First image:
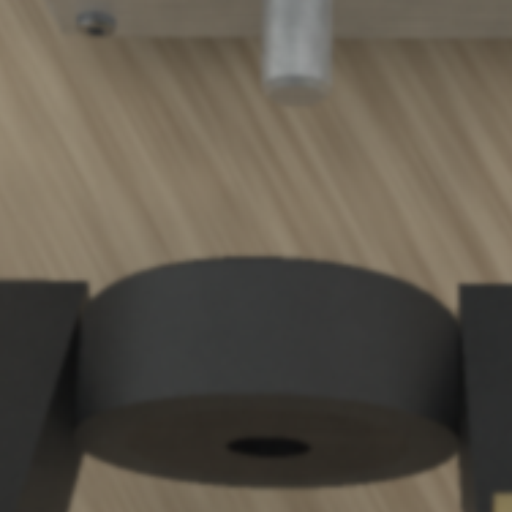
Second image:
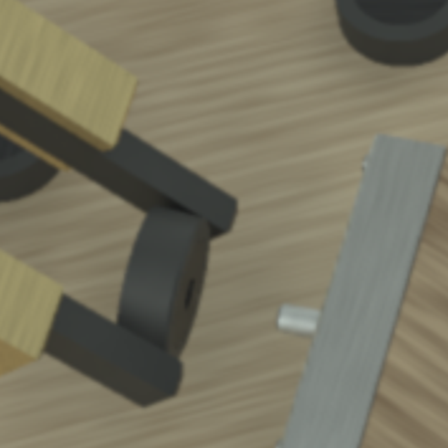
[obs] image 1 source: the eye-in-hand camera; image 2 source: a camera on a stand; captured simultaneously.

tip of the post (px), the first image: (296, 96)
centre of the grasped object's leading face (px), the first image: (272, 322)
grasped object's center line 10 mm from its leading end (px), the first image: (269, 418)
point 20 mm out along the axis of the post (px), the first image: (294, 283)
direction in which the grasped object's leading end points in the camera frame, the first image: [0.00, -0.95, 0.31]
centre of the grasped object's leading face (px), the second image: (189, 293)
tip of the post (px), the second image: (279, 317)
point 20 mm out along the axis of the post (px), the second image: (200, 301)
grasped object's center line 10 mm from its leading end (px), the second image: (150, 283)
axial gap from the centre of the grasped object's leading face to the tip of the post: 23.8 mm
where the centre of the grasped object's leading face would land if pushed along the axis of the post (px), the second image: (282, 312)
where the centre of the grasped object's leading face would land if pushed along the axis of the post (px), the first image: (276, 100)
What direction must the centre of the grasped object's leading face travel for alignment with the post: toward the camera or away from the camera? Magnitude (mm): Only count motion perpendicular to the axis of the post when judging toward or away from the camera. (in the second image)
2.0 mm toward
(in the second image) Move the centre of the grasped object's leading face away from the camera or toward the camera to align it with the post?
toward
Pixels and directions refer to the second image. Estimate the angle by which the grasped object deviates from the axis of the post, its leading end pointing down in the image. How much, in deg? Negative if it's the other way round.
+3
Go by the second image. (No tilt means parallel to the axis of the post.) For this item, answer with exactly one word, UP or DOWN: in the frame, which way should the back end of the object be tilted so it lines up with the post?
DOWN
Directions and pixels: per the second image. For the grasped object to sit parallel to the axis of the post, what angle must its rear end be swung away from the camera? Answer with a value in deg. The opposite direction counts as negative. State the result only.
+5
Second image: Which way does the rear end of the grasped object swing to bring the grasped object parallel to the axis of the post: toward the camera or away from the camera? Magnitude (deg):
5° away
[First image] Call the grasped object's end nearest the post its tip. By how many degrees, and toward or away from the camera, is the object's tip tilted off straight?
6 degrees, away from the camera.
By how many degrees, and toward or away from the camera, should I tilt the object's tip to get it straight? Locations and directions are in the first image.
6 degrees, toward the camera.
